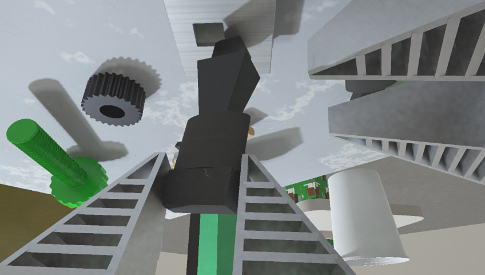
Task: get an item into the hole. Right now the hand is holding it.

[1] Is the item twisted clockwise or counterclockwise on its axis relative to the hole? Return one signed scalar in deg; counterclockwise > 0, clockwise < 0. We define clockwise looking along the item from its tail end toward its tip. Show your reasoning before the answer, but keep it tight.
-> Across its tip, its midline runs from (224, 48) to (244, 44)
Matched to the hole, that would run from (223, 45) to (245, 47)
So it's rolled about 22° counterclockwise
Answer: 22

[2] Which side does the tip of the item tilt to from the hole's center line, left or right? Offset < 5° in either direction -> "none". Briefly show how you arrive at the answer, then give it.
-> Tip at (234, 46)
50 mm back along its center line: (208, 161)
If it were straight, that would be at (234, 164)
The difference has a component of 26.8 px left
At about 3.26 px/mm, that's 26.8 / 3.26 = 8.2 mm
Its tail end leans asin(8.2 / 50) = 9° that way, so its tip points right
Answer: Right

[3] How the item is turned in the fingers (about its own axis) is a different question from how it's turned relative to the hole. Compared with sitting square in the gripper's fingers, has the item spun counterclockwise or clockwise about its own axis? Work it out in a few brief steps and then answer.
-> Across its tip, its midline runs from (224, 48) to (244, 44)
Square in the fingers, that would run from (223, 45) to (245, 47)
So it's rolled about 22° counterclockwise
Answer: Counterclockwise

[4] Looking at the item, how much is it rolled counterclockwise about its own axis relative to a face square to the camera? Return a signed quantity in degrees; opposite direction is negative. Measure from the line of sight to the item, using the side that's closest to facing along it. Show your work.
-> Across its tip, its midline runs from (224, 48) to (244, 44)
Square to the camera, that would run from (223, 43) to (245, 49)
So it's rolled about 35° counterclockwise
Answer: 35

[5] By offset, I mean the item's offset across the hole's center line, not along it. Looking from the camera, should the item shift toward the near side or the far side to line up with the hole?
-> Near side

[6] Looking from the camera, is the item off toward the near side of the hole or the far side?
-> Far side

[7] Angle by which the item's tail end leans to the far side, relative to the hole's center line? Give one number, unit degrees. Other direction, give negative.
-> 0

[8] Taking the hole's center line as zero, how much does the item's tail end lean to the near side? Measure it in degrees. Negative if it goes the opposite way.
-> 0
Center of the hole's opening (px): (209, 35)
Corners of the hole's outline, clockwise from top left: (192, 23), (223, 22), (225, 45), (197, 46)
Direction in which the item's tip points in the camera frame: [0.15, -0.86, 0.49]
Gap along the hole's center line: 1.1 mm
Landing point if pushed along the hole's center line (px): (234, 44)
